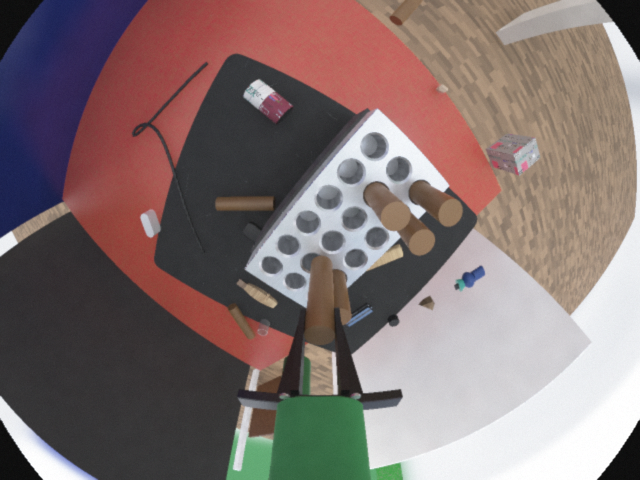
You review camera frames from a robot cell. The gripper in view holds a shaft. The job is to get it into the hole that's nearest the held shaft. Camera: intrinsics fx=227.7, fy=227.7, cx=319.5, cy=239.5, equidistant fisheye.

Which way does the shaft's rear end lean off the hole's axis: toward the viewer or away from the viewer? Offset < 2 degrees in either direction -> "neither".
neither

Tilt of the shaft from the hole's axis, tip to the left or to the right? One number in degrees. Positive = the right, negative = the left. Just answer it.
+1

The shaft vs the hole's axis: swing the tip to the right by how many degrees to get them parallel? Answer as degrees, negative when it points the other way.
-1

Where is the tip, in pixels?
(321, 264)

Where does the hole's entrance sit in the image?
(312, 263)

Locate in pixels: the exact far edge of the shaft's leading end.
(321, 273)

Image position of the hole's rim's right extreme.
(323, 263)

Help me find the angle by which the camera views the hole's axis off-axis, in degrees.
32 degrees

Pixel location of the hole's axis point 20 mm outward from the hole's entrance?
(311, 275)

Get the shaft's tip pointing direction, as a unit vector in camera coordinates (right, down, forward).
[0.02, -0.44, 0.90]

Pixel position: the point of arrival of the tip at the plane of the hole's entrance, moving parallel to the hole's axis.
(321, 264)
